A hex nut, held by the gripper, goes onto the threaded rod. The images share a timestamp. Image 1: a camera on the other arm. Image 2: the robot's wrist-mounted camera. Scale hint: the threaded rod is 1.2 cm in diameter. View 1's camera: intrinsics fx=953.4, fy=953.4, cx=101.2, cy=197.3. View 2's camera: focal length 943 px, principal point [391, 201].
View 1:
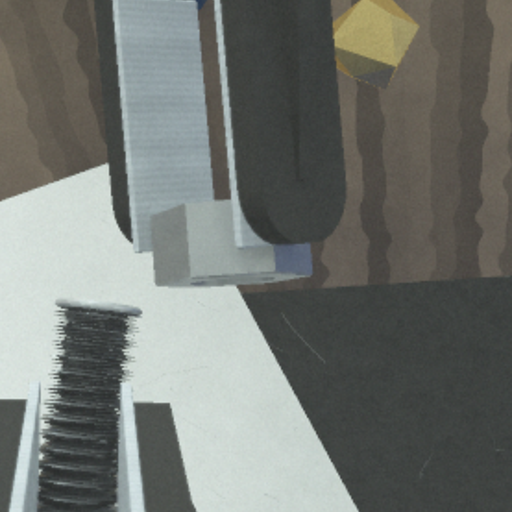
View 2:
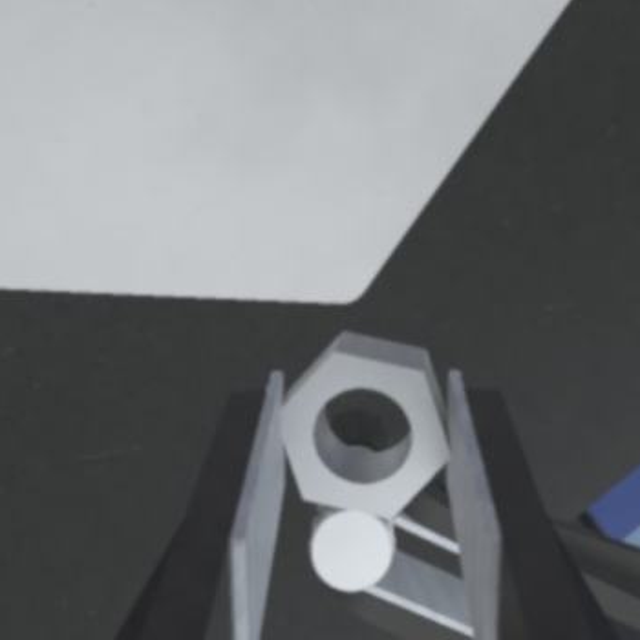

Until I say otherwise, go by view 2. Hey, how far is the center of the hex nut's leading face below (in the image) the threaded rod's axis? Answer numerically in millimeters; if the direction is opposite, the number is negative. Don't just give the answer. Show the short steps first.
Leading end at [370, 408], threaded rod at [351, 550]
Gap along the axis ≈ 5.8 mm
Pushed straight on, it lands at [370, 400]
Its miss has a component of 149.2 px toward the top of the picture
Scale that way ≈ 7.27 px/mm
Offset = 149.2 / 7.27 = 20.5 mm
Answer: -20.5
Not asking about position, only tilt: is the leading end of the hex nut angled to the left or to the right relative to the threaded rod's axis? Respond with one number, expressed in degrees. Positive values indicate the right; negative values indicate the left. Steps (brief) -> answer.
Leading end at [370, 408]
10 mm back along its center line: [362, 435]
If it were straight, that would be at [370, 423]
The difference has a component of 7.9 px to the left
At about 8.17 px/mm, that's 7.9 / 8.17 = 1.0 mm
Its rear end leans asin(1.0 / 10) = 6° that way, so its leading end points to the right
Answer: 6
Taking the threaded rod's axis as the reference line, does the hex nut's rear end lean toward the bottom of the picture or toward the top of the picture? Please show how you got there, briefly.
Leading end at [370, 408]
10 mm back along its center line: [362, 435]
If it were straight, that would be at [370, 423]
The difference has a component of 12.0 px toward the bottom of the picture
At about 8.23 px/mm, that's 12.0 / 8.23 = 1.5 mm
Its rear end leans asin(1.5 / 10) = 9° that way, so its leading end points toward the top of the picture
Answer: Down
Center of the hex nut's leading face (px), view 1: [233, 281]
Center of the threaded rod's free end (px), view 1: [98, 303]
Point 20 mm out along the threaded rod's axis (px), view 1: [116, 155]
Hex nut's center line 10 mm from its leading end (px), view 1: [227, 211]
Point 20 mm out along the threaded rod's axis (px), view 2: [349, 607]
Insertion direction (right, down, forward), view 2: [-0.03, 0.03, 1.00]
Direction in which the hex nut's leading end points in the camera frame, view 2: [0.07, -0.11, 0.99]
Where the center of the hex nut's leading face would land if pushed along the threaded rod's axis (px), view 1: [229, 322]
